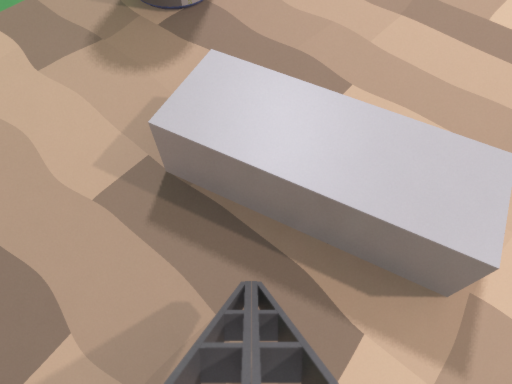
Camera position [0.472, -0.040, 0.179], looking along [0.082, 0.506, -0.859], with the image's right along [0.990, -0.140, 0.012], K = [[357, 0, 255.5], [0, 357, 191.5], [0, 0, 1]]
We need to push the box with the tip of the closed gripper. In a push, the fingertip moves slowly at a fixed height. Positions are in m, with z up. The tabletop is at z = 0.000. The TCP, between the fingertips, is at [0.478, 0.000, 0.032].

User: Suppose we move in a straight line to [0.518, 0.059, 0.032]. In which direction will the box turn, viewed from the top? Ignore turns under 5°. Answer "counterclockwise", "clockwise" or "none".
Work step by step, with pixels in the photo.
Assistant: The push goes from [251, 291] to [314, 163].
In the photo, it goes mostly up.
The center of mass is at [320, 163]. Projected to the push's height, it's at [324, 152].
The push's line passes through the center of mass.
Pushing up, through the center of mass, slides it with almost no turn.
Answer: none

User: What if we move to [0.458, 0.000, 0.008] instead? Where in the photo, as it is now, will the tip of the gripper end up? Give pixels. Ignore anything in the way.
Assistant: [209, 311]
